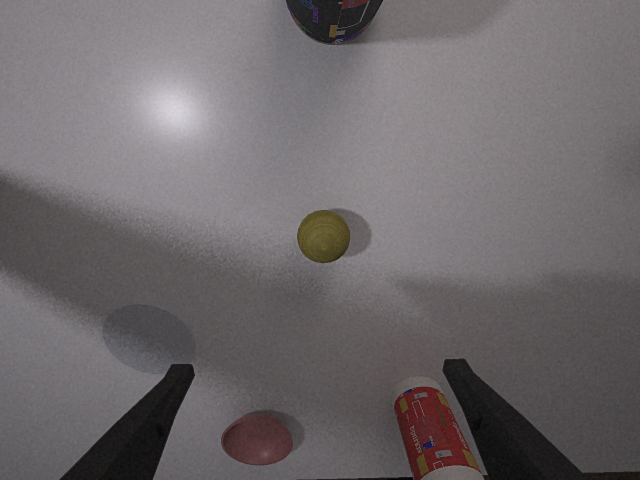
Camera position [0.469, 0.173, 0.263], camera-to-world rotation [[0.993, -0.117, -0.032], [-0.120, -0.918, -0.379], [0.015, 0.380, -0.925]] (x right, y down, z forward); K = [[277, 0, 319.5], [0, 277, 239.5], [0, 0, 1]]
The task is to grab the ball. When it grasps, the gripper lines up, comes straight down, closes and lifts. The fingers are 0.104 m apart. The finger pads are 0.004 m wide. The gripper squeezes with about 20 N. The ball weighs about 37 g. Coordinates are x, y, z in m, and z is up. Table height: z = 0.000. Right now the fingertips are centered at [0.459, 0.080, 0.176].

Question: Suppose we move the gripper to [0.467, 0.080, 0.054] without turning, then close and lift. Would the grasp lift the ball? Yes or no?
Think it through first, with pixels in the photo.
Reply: Open fingertips: [263, 248] and [389, 246]
Their height above the table: 0.054 m
Way in: clear.
Between the pads: nothing. They close 0.005 m short of it.
Answer: No

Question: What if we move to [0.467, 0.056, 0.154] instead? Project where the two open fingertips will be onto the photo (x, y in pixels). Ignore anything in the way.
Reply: [239, 368] and [437, 364]

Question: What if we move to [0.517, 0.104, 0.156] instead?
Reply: [325, 279] and [557, 276]

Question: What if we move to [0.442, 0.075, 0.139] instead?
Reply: [193, 325] and [382, 322]

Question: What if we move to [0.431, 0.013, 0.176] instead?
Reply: [178, 472] and [381, 467]
